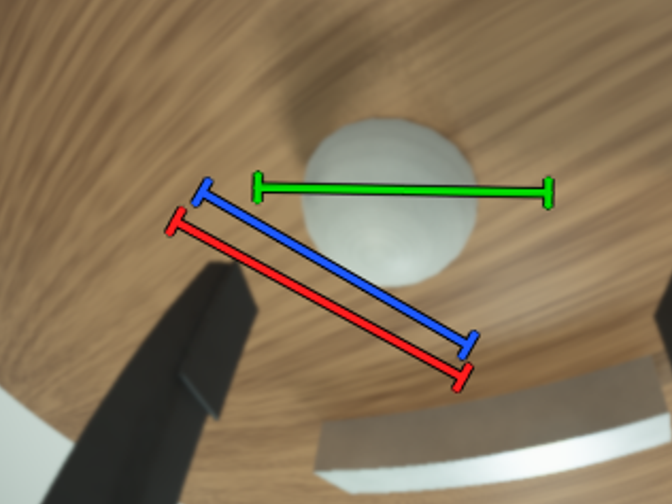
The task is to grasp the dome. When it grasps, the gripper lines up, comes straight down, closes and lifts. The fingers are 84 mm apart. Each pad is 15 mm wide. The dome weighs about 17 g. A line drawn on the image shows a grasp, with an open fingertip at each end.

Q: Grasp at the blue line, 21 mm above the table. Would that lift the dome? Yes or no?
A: No
